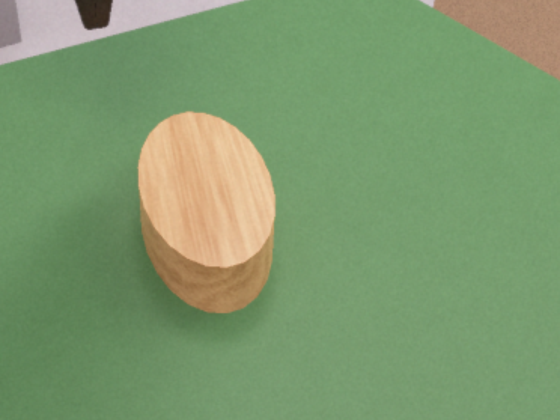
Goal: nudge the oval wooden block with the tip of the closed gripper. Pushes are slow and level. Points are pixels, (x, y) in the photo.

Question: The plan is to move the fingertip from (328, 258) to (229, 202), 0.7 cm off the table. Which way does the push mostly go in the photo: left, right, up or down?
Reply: left

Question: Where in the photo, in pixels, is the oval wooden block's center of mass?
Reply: (204, 203)

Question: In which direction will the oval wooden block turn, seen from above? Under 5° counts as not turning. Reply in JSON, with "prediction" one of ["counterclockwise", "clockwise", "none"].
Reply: {"prediction": "counterclockwise"}
